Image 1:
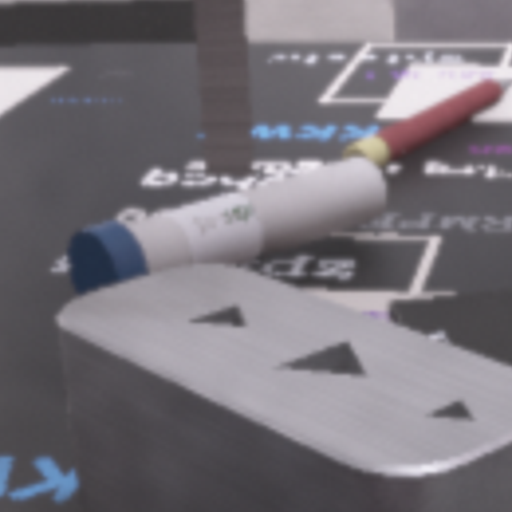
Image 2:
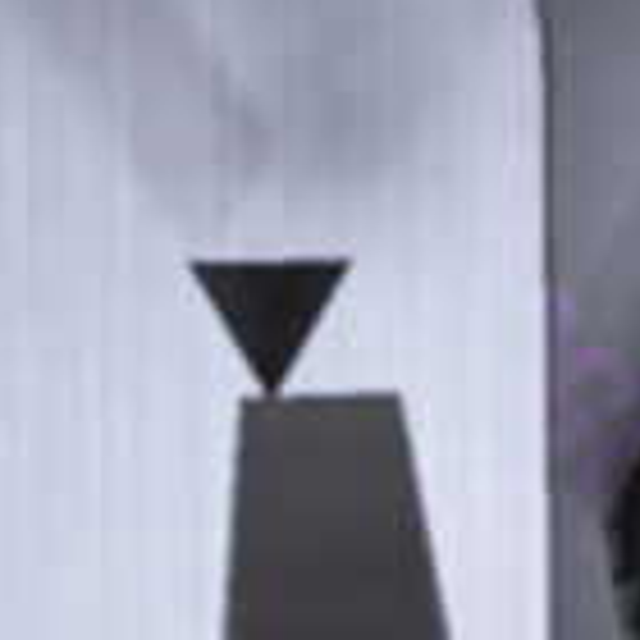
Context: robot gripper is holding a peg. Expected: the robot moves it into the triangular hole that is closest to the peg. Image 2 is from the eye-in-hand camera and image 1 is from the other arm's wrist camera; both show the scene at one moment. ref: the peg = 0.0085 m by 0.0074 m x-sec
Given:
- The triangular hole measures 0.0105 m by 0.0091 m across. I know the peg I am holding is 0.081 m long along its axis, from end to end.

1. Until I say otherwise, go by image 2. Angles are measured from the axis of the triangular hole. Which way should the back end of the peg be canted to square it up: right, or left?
It should be canted left.
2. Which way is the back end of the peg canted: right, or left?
It's canted right.
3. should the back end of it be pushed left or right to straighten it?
left
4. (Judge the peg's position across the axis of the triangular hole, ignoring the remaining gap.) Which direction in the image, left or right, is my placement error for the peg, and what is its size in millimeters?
Right, 4.1 mm
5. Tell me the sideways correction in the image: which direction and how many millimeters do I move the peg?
Left, 4.1 mm
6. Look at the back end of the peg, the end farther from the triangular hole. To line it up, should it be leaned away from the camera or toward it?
Away
